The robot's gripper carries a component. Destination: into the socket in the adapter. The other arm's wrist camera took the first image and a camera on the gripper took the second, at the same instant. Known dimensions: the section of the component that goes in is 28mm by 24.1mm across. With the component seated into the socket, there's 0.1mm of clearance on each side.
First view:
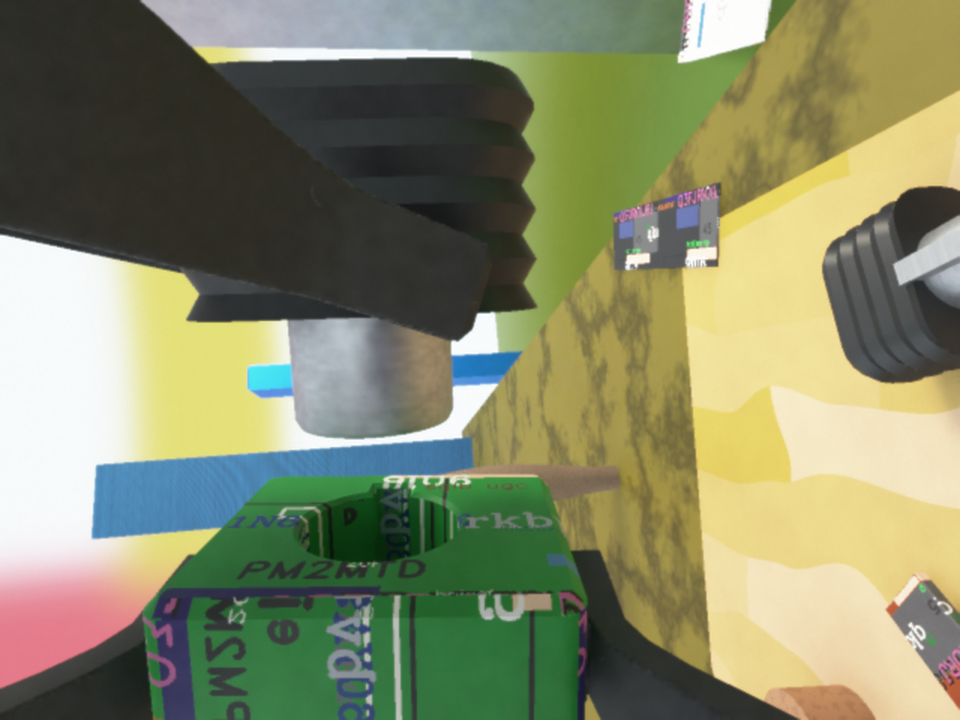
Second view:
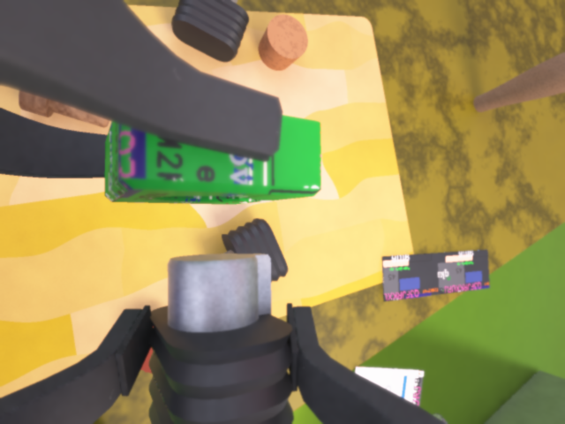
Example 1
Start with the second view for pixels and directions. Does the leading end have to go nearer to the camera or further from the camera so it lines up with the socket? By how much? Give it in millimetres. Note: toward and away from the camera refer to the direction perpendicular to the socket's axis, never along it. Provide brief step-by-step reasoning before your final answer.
The second view: leading end at [213, 256], socket at [204, 199]
The first view: leading end at [376, 418], socket at [380, 521]
Let g be the gap along the axis, d the offset away from the second view's camera, and s the offset to the right in the second view
s ≈ 2.6 mm
In the second view it looks 15.8 mm out along the axis: 1.0 g + 0.06 d = 15.8
In the first view it looks 0.0 mm across the axis (right is positive): 0.99 d - 0.15 s = 0.0
Solving: g = 15.8 mm, d = 0.4 mm
Final answer: Nearer, 0.4 mm
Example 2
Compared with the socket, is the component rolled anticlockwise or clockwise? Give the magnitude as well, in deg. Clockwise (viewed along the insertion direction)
Anticlockwise, 1°
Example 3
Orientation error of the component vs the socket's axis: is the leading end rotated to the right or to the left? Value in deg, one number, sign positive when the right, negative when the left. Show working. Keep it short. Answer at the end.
Leading end at [213, 256]
30 mm back along its center line: [214, 368]
If it were straight, that would be at [213, 367]
The difference has a component of 1.0 px to the right
At about 3.78 px/mm, that's 1.0 / 3.78 = 0.3 mm
Its back end leans asin(0.3 / 30) = 1° that way, so its leading end points to the left
Final answer: -1
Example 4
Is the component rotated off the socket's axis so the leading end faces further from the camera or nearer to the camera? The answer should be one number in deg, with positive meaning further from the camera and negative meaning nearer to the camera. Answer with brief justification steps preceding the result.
If it were straight, the component would be seen about 96° from end-on
It's seen about 95° from end-on
Its back end leans 96 - 95 = 1° nearer to the camera, so its leading end points further from the camera
Final answer: 1
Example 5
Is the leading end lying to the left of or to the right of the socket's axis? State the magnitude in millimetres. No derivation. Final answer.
Right, 2.6 mm
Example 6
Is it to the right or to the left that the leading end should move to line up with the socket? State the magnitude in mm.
Left, 2.6 mm
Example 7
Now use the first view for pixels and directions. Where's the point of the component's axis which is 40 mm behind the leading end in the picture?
[360, 150]
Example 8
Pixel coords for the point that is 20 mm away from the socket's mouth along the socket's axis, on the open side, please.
[375, 395]
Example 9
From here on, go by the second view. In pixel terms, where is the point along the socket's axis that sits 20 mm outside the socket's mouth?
[204, 272]
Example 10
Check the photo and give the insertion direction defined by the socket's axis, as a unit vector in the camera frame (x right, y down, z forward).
[0.00, -1.00, 0.02]
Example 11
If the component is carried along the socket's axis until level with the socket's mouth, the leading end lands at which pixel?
[213, 199]
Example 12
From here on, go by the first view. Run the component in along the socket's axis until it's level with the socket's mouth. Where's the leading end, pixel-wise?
[379, 514]
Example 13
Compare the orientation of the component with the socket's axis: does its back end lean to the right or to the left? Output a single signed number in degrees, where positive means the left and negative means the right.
1
